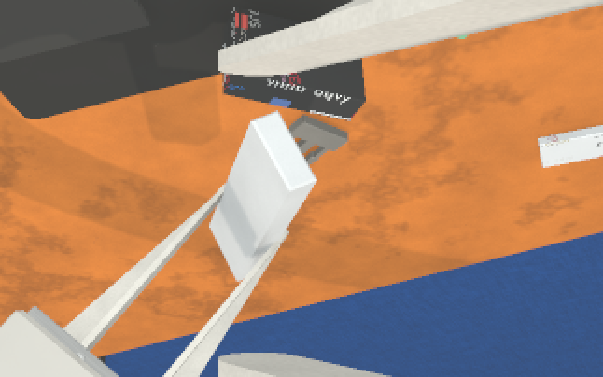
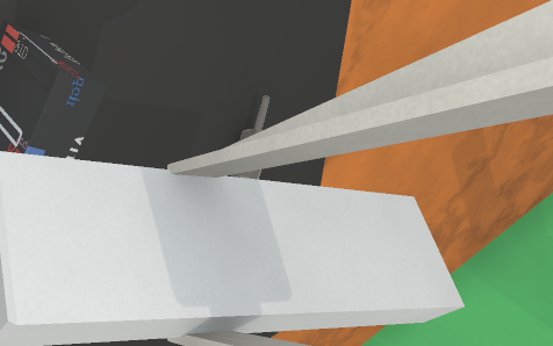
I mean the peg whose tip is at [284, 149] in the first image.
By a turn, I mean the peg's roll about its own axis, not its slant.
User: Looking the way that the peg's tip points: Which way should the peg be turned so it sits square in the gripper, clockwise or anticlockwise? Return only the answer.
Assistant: clockwise
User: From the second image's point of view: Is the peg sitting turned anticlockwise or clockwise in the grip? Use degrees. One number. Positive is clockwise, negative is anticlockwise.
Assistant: -26
